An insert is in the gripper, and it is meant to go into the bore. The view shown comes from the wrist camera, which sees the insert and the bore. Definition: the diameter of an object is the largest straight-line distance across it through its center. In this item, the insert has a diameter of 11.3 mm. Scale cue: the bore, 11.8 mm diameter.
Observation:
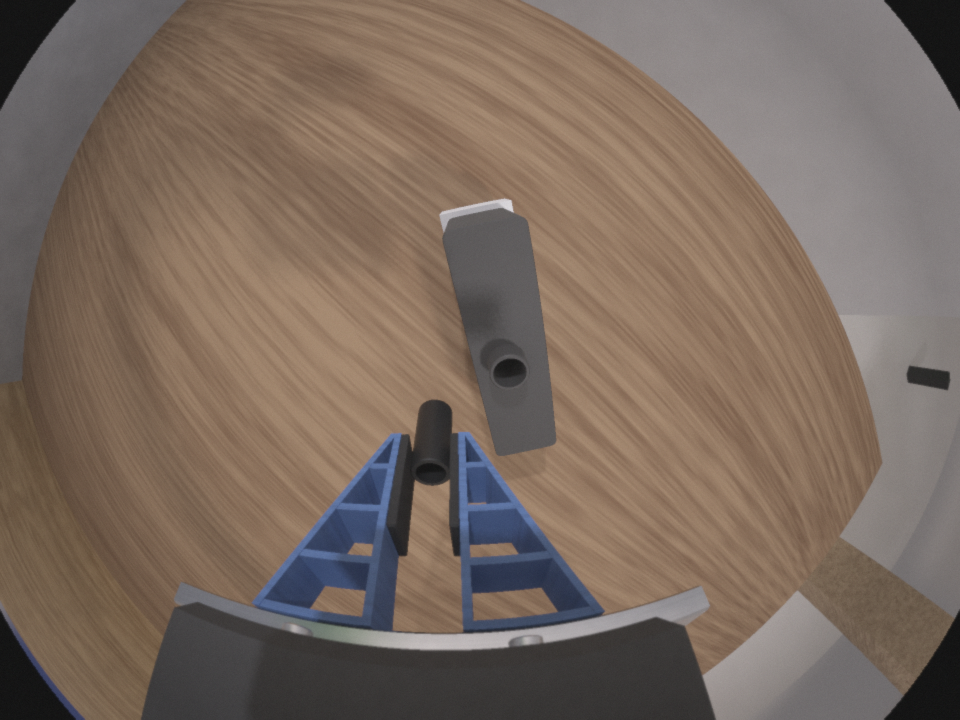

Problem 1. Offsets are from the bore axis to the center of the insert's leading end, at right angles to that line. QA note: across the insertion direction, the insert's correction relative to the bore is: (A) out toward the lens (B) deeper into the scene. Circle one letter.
A

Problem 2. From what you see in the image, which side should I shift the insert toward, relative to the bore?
The right

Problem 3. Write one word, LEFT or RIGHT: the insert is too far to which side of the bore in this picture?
LEFT

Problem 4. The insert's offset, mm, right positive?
-26.1 mm
